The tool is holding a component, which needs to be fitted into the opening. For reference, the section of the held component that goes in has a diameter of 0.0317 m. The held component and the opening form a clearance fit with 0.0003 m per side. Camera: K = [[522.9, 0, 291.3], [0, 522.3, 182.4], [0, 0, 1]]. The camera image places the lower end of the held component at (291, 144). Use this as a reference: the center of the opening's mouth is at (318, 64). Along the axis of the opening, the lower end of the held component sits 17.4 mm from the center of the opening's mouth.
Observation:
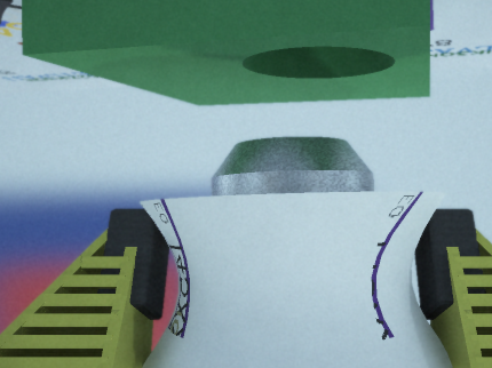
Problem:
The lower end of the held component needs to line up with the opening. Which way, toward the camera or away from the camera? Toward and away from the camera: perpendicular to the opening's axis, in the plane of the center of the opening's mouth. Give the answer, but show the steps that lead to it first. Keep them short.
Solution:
Leading end at (291, 144), opening at (318, 64)
Gap along the axis ≈ 17.4 mm
Pushed straight in, it lands at (291, 56)
Its miss has a component of 8.5 px toward the camera
Scale that way ≈ 1.05 px/mm
Offset = 8.5 / 1.05 = 8.1 mm
Answer: away
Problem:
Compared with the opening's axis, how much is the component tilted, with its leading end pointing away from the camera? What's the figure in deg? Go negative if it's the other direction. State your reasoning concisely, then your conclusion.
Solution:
Leading end at (291, 144)
30 mm back along its center line: (295, 298)
If it were straight, that would be at (291, 295)
The difference has a component of 2.8 px toward the camera
At about 1.21 px/mm, that's 2.8 / 1.21 = 2.3 mm
Its tail end leans asin(2.3 / 30) = 4° that way, so its leading end points away from the camera
Answer: 4
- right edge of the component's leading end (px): (347, 142)
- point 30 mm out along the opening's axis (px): (318, 205)
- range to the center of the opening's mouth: 11.4 cm
